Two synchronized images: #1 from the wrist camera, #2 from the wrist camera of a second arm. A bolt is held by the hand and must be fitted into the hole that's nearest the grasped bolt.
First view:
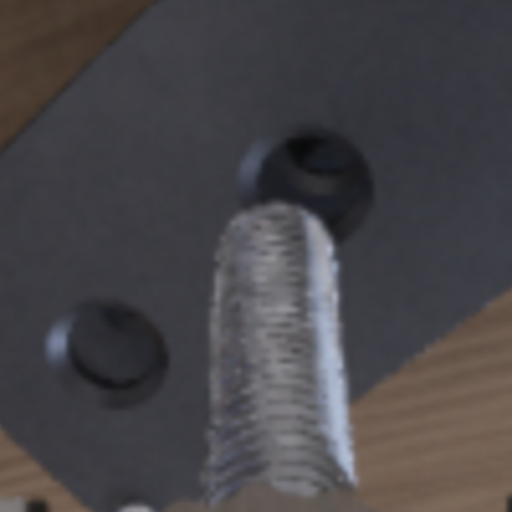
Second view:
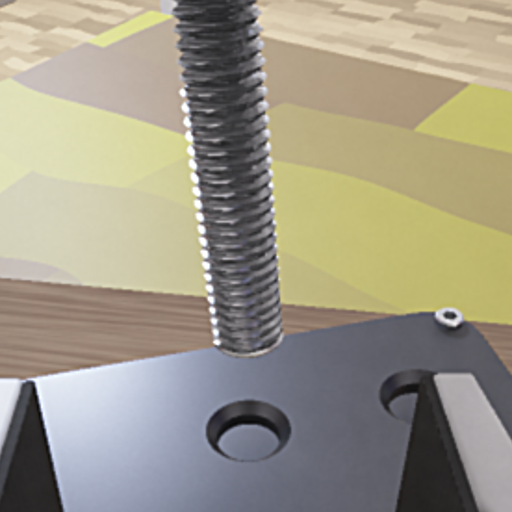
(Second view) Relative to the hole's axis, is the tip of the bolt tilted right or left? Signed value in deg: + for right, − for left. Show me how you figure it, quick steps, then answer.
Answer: Tip at (248, 340)
30 mm back along its center line: (231, 163)
If it were straight, that would be at (244, 175)
The difference has a component of 12.8 px left
At about 7.01 px/mm, that's 12.8 / 7.01 = 1.8 mm
Its back end leans asin(1.8 / 30) = 3° that way, so its tip points right
Final answer: 3
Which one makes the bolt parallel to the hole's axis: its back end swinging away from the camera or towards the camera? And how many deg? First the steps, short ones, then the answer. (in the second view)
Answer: If it were straight, the bolt would be seen about 50° from end-on
It's seen about 59° from end-on
Its back end leans 59 - 50 = 9° away from the camera, so its tip points towards the camera
Final answer: 9 degrees towards
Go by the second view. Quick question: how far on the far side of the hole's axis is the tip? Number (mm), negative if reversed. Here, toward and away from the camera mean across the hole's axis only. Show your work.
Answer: The second view: tip at (248, 340), hole at (248, 429)
The first view: tip at (275, 252), hole at (305, 189)
Let g be the gap along the axis, d the offset away from the second view's camera, and s the offset to the right in the second view
s ≈ 0.5 mm
In the second view it looks 15.0 mm out along the axis: 0.69 g + 0.72 d = 15.0
In the first view it looks -0.9 mm across the axis (right is positive): 0.73 d - 0.69 s = -0.9
Solving: g = 22.5 mm, d = -0.8 mm
Final answer: -0.8
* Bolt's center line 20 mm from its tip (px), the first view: (276, 351)
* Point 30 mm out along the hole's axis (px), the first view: (274, 283)
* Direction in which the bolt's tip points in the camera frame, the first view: [-0.02, -0.66, 0.75]
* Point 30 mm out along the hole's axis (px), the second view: (244, 301)
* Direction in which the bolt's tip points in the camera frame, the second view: [0.09, 0.79, 0.61]
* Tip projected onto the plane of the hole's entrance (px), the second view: (251, 432)
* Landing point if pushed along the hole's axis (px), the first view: (298, 186)
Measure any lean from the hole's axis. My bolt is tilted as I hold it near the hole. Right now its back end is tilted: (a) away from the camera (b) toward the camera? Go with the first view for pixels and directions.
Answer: a
